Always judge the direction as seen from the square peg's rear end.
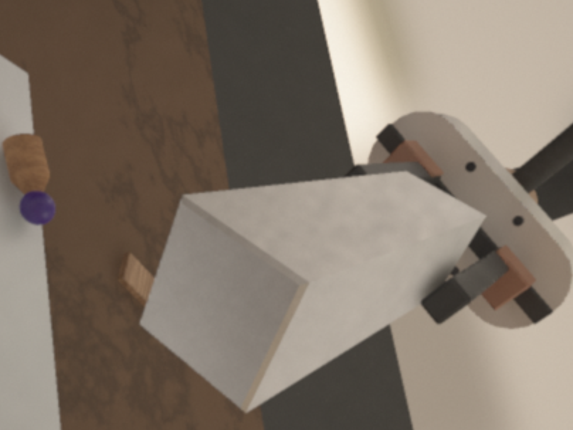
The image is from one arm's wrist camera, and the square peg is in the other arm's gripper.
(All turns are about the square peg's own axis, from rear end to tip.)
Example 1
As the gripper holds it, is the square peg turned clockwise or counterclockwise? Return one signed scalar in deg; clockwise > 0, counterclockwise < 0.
19
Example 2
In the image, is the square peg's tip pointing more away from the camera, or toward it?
toward
